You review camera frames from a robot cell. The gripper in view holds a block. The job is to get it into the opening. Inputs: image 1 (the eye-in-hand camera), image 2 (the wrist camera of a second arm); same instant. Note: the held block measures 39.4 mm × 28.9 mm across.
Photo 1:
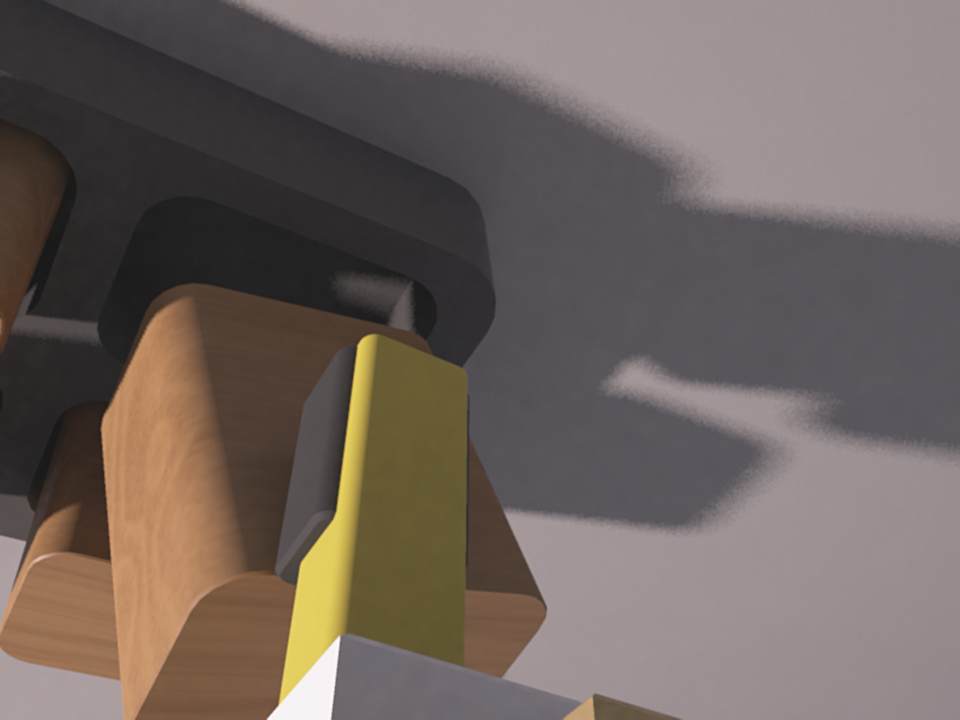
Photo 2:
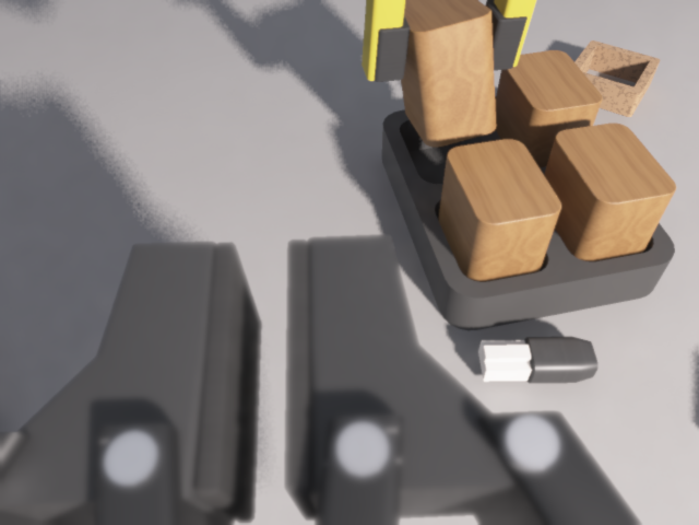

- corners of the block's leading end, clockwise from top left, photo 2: (402, 108), (466, 91), (500, 130), (428, 150)
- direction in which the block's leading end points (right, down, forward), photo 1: [-0.32, -0.63, 0.71]
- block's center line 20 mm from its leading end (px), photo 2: (444, 72)
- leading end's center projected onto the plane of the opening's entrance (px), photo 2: (445, 144)
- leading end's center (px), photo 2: (448, 119)
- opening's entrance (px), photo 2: (446, 146)
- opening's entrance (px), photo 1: (269, 324)
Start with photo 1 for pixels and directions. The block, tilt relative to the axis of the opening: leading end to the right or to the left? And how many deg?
13° left
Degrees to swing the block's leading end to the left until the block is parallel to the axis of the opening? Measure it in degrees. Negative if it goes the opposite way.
-13
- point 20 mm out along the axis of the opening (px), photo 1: (258, 425)
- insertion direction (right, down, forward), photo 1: [-0.08, -0.67, 0.73]
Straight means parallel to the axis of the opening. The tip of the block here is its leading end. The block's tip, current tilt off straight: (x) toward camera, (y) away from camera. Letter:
y
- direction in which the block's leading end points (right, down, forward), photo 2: [0.19, 0.76, 0.63]
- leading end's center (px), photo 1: (272, 391)
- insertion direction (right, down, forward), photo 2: [0.02, 0.65, 0.76]
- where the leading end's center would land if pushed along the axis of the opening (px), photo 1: (278, 328)
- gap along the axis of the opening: 13.1 mm
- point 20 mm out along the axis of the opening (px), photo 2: (451, 106)
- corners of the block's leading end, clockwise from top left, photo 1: (160, 272), (444, 338), (358, 484), (90, 448)
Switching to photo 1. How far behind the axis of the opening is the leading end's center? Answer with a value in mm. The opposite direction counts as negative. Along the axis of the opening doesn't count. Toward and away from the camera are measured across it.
0.5
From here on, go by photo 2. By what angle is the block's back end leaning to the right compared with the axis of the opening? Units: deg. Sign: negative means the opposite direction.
-12
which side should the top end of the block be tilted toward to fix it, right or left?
right
